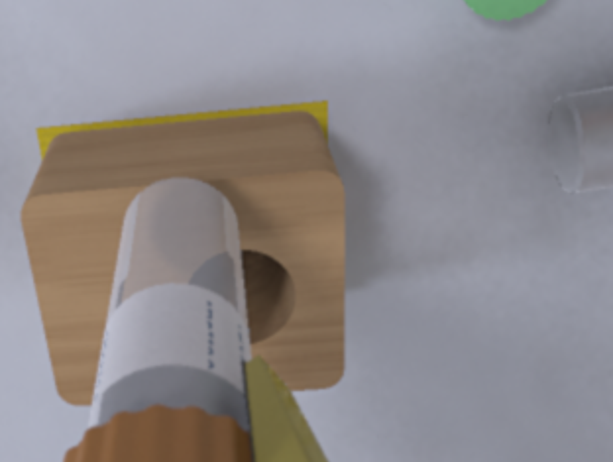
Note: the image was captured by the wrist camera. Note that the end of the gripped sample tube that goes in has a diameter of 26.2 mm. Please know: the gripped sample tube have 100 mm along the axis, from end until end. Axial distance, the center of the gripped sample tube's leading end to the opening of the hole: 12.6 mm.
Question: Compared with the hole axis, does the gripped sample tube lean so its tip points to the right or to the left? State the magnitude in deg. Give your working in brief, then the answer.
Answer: Tip at [180, 229]
50 mm back along its center line: [176, 348]
If it were straight, that would be at [176, 348]
The difference has a component of 0.0 px to the left
At about 5.58 px/mm, that's 0.0 / 5.58 = 0.0 mm
Its back end leans asin(0.0 / 50) = 0° that way
=> 0°
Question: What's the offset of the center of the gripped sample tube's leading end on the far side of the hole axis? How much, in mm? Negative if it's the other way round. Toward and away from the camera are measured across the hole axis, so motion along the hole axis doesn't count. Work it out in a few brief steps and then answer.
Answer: Tip at [180, 229], hole at [240, 298]
Gap along the axis ≈ 12.6 mm
Pushed straight in, it lands at [181, 207]
Its miss has a component of 93.4 px nearer to the camera
Scale that way ≈ 3.59 px/mm
Offset = 93.4 / 3.59 = 26.0 mm
=> -26.0
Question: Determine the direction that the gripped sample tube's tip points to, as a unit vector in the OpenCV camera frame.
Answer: [0.02, -0.51, 0.86]
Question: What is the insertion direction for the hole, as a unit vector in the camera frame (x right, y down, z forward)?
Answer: [0.02, -0.51, 0.86]
